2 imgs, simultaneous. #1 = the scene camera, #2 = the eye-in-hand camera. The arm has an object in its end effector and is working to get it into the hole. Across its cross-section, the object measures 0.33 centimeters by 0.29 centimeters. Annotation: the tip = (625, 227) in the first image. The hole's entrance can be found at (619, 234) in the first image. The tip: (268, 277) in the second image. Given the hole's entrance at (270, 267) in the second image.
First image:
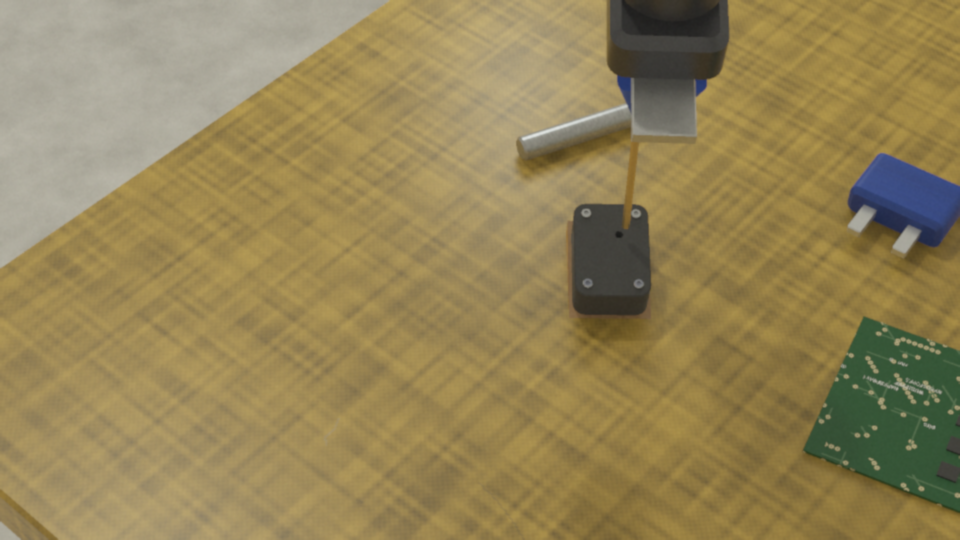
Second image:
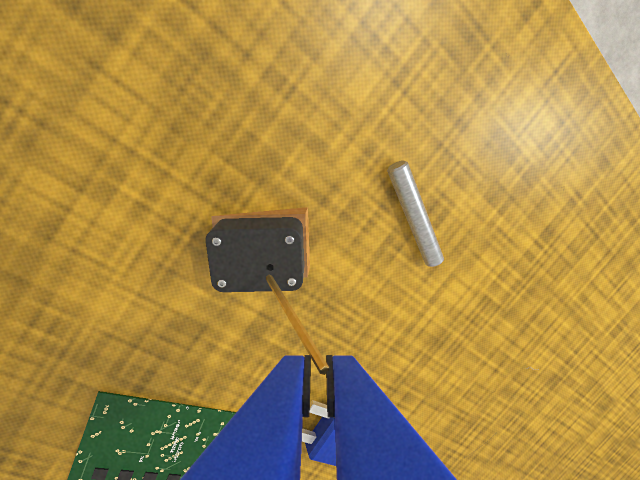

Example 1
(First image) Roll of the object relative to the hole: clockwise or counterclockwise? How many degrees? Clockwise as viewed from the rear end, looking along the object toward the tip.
Can't tell exactly from this view: probably between 23° clockwise and 11° counterclockwise. I'd look again from closer, or from another side.
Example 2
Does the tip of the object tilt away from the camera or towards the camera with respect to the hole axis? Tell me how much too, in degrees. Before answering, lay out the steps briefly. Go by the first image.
If it were straight, the object would be seen about 29° from end-on
It's seen about 50° from end-on
Its rear end leans 50 - 29 = 21° away from the camera, so its tip points towards the camera
Final answer: Towards, 21°
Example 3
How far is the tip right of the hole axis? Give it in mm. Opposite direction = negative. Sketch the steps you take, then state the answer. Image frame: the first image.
Tip at (625, 227), hole at (619, 234)
Gap along the axis ≈ 6.5 mm
Pushed straight in, it lands at (624, 234)
Its miss has a component of 5.1 px right
Scale that way ≈ 2.33 px/mm
Offset = 5.1 / 2.33 = 2.2 mm
Final answer: 2.2
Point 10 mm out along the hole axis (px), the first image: (620, 223)
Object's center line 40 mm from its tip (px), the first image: (633, 152)
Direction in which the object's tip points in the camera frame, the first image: [-0.03, 0.75, 0.66]
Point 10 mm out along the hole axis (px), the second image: (267, 276)
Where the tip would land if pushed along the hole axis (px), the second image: (270, 271)
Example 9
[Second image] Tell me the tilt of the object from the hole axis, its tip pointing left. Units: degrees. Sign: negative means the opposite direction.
20
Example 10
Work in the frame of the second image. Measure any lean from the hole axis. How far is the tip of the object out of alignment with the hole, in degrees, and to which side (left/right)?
20 degrees, left
